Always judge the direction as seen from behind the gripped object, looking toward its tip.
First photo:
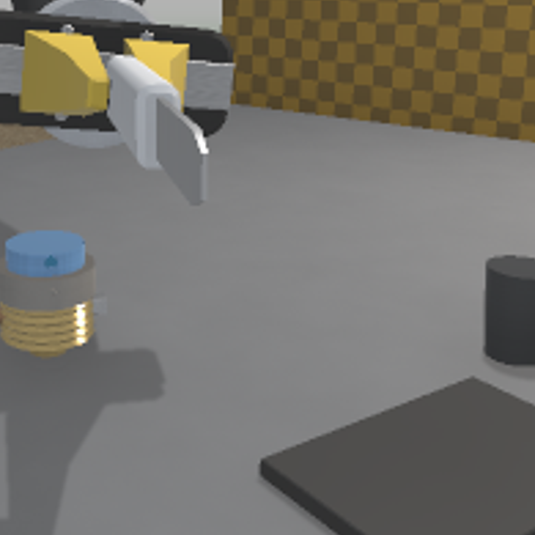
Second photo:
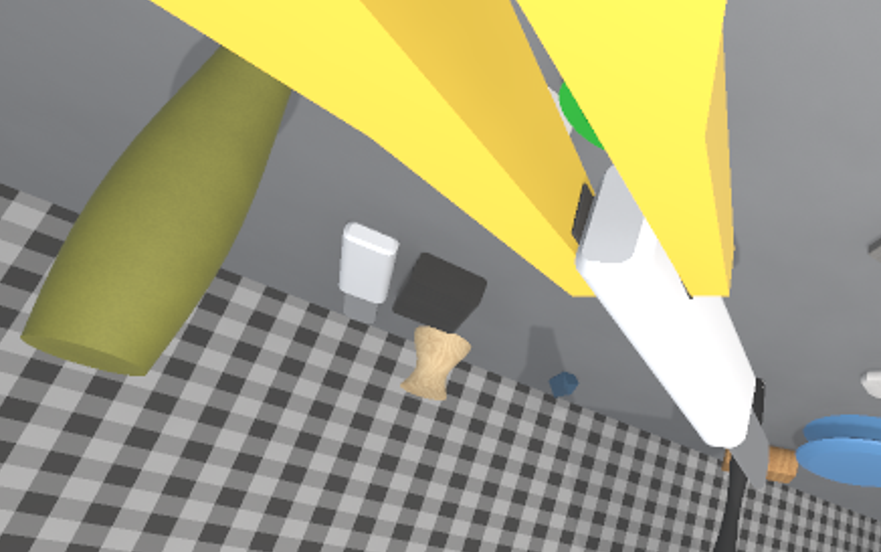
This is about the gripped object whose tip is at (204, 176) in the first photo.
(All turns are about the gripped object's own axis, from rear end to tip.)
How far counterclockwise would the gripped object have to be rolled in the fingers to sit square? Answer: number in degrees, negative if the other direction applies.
6
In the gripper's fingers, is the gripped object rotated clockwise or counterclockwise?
clockwise
